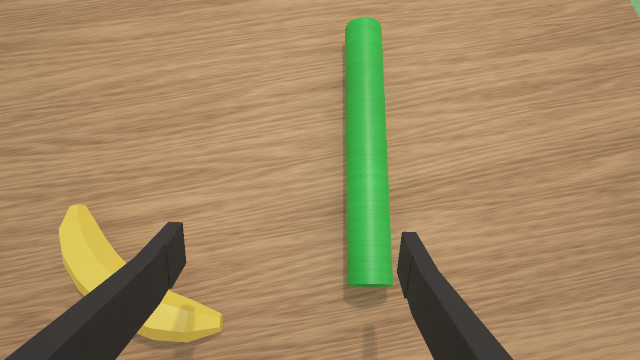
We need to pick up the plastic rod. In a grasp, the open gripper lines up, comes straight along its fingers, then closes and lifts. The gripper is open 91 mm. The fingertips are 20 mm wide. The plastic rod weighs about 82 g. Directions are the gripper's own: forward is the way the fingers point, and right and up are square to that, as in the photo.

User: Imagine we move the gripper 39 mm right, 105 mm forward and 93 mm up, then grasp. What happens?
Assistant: The fingers miss it, and close on air.

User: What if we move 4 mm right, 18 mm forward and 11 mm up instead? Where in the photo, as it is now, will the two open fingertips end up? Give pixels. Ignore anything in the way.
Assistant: (204, 201) and (404, 210)

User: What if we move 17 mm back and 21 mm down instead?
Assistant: (174, 310) and (400, 320)

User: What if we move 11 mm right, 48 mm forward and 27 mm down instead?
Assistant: (236, 243) and (398, 250)

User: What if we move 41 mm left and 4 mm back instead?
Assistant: (82, 244) and (303, 253)
